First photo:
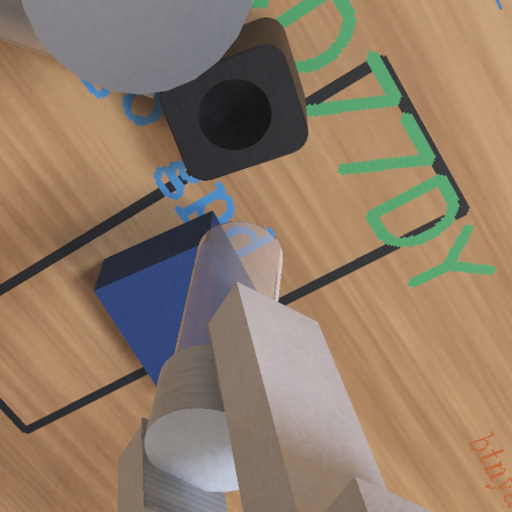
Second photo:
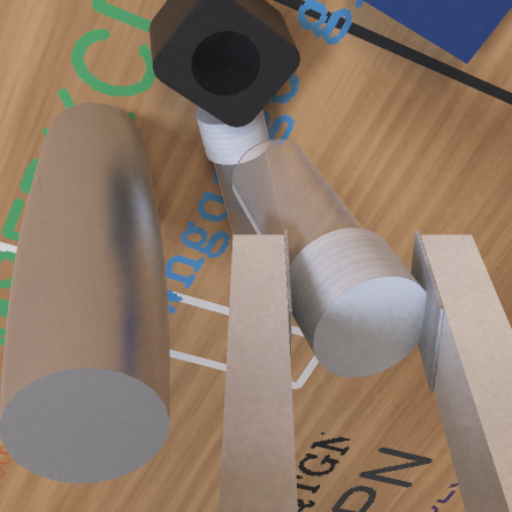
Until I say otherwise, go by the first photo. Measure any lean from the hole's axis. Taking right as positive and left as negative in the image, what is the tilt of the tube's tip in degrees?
3°
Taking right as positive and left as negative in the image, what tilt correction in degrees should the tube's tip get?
-3°
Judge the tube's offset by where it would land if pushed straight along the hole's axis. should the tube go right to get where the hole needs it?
no
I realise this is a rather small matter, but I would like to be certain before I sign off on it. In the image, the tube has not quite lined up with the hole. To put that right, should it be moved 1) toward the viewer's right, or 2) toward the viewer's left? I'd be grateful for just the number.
2
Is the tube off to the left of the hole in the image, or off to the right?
It's off to the right.
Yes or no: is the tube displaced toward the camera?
No
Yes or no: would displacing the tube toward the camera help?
Yes
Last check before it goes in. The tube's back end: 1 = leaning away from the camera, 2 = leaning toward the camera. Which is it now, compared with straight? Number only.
1
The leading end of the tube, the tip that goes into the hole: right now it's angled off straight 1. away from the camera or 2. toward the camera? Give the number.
2
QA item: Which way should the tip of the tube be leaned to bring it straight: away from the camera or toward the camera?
The tip should be leaned 9° away from the camera.
